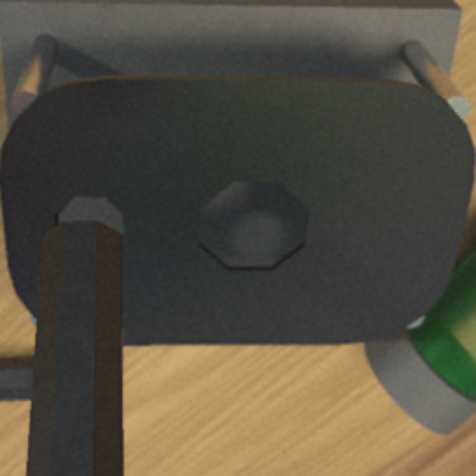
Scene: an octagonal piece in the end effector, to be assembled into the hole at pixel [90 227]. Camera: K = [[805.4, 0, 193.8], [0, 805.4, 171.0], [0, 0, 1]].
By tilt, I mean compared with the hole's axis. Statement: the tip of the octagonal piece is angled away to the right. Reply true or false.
false
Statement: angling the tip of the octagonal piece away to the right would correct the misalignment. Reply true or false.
true
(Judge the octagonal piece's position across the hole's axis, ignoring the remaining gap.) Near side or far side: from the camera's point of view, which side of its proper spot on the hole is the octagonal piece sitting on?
Near side
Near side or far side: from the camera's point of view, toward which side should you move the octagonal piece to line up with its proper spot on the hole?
Far side
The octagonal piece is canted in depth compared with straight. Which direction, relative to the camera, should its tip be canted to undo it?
Away from the camera
